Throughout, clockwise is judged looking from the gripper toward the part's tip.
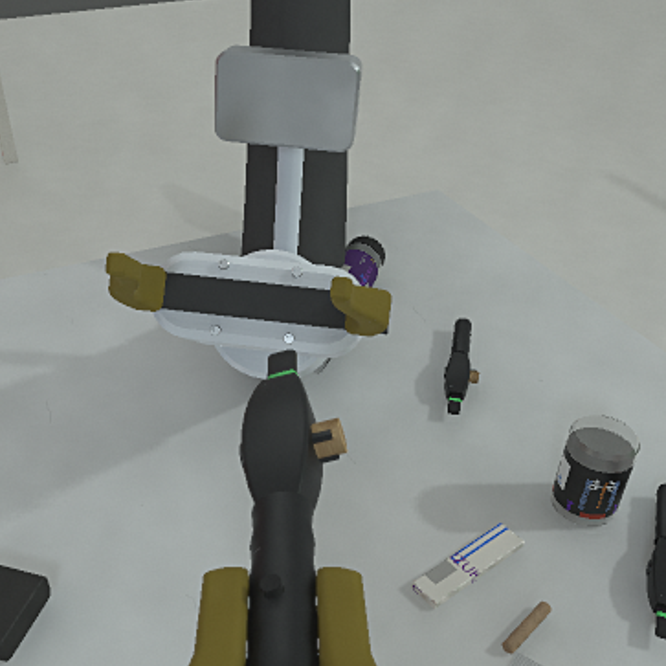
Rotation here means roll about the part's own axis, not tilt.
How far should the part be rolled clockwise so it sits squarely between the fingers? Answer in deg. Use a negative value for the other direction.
17.1
